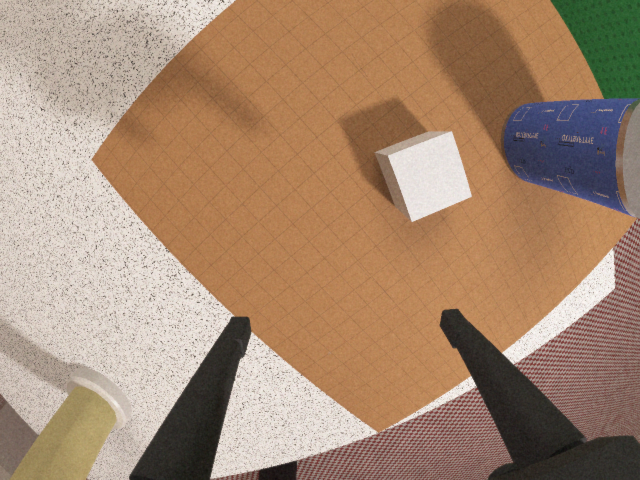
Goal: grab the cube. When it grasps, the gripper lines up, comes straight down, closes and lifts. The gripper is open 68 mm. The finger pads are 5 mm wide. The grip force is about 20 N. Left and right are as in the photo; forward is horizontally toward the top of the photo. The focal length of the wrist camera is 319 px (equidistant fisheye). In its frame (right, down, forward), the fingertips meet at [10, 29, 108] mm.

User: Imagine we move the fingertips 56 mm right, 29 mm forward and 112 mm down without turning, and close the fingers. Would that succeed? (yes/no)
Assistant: yes

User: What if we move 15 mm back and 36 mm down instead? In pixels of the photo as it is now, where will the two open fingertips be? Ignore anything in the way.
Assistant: [267, 308] and [409, 304]

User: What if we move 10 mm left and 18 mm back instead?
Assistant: [231, 362] and [408, 358]

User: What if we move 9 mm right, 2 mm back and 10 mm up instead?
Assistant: [273, 346] and [472, 335]

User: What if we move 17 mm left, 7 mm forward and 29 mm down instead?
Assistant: [222, 272] and [381, 269]

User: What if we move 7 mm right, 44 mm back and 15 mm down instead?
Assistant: [281, 385] and [425, 378]

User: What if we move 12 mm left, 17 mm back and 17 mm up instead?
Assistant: [215, 390] and [414, 387]

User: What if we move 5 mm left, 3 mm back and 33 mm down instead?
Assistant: [253, 290] and [403, 286]

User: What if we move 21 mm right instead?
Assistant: [311, 325] and [489, 313]
